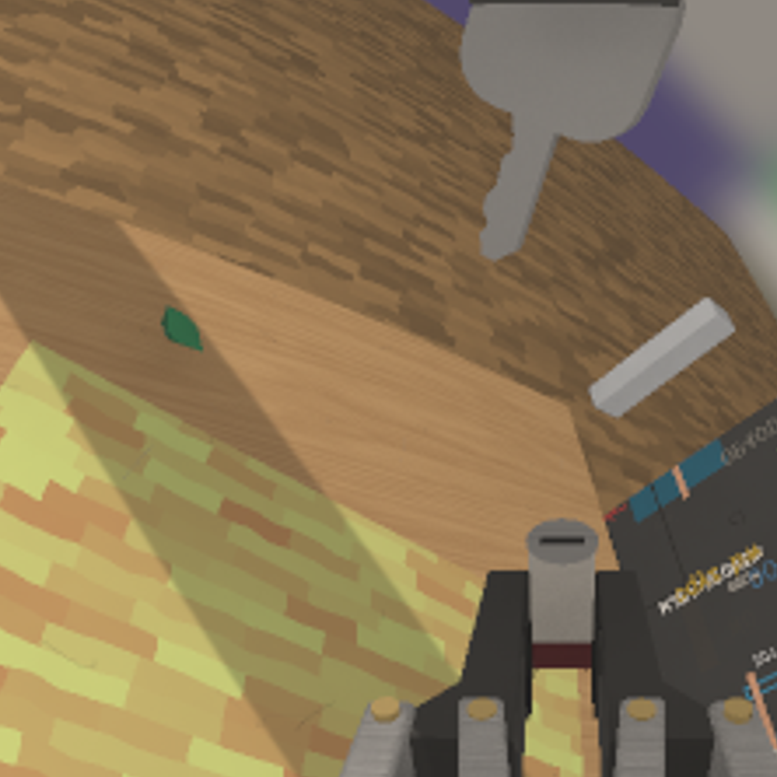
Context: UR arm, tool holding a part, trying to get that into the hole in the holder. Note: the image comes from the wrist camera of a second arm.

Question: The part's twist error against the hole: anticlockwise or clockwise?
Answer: The twist error is clockwise.
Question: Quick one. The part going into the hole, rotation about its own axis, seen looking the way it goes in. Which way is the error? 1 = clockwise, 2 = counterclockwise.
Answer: 1
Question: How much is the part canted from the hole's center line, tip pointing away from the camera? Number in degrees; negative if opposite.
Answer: +9
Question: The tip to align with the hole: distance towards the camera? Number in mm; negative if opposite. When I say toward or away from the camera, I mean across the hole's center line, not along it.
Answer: +1
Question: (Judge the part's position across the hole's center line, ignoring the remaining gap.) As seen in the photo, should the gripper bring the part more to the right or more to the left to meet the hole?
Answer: It should bring it more to the right.
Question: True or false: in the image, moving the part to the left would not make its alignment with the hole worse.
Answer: False
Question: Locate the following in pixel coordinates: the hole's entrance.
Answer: (562, 540)
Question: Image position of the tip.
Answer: (491, 256)
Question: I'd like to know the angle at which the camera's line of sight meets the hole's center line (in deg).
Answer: 51 degrees
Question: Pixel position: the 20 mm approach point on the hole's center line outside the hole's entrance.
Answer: (562, 449)
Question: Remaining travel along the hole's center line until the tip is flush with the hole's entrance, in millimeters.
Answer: 55 mm
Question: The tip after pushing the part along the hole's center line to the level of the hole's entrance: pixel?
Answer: (505, 538)
